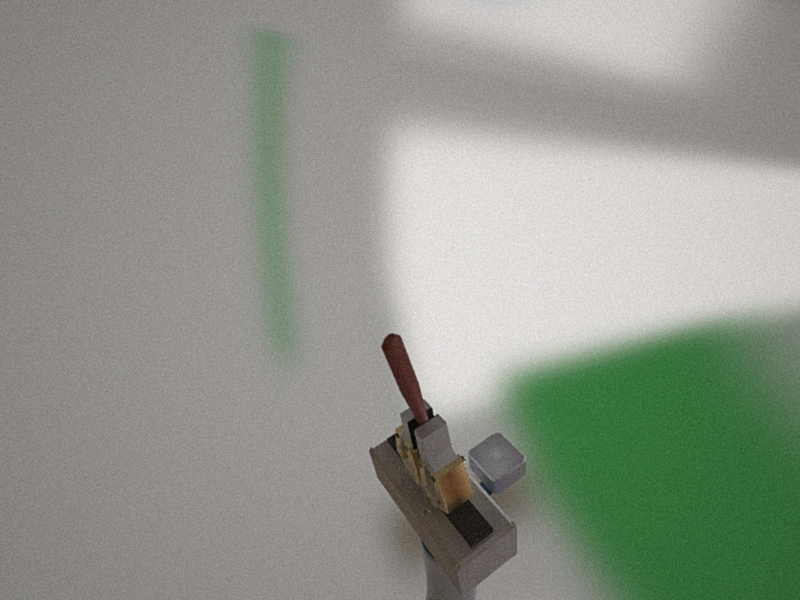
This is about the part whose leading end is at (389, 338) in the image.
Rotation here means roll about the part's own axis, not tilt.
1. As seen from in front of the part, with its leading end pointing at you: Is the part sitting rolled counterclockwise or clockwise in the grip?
Counterclockwise

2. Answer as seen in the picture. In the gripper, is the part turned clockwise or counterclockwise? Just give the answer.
Counterclockwise
